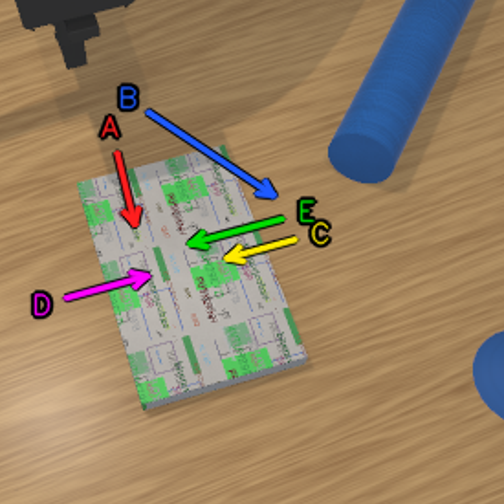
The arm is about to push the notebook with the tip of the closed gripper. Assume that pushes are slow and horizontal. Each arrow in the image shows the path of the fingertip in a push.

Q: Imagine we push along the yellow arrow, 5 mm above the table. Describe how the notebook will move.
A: It slides along with almost no turn.
